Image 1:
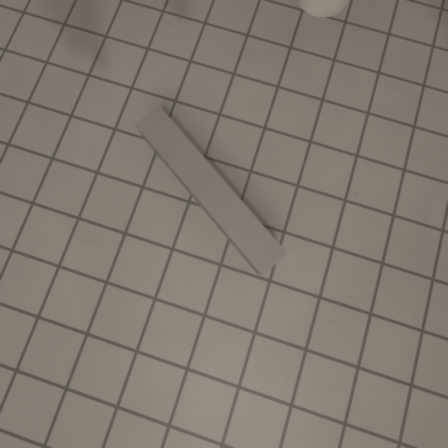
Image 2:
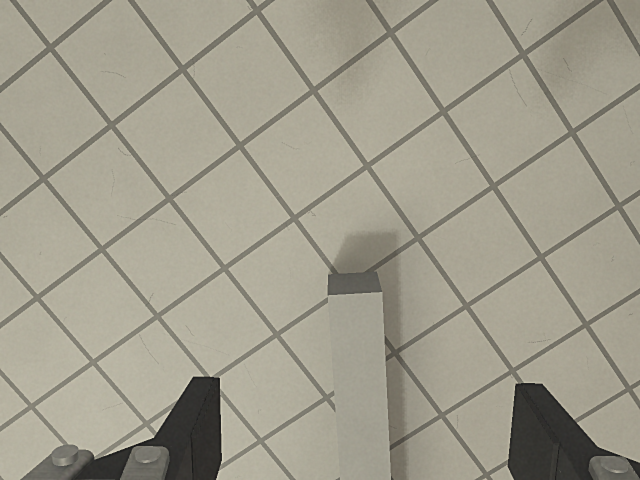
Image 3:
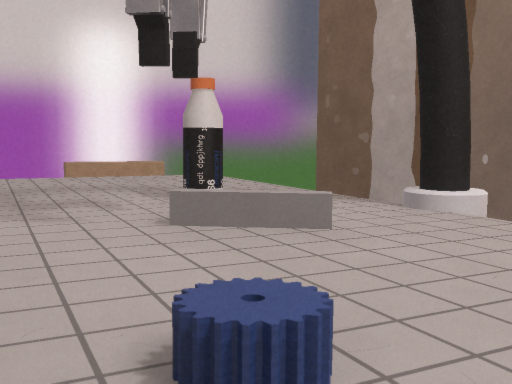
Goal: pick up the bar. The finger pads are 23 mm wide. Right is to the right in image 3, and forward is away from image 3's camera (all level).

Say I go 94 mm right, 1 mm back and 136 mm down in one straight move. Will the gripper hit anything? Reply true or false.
true
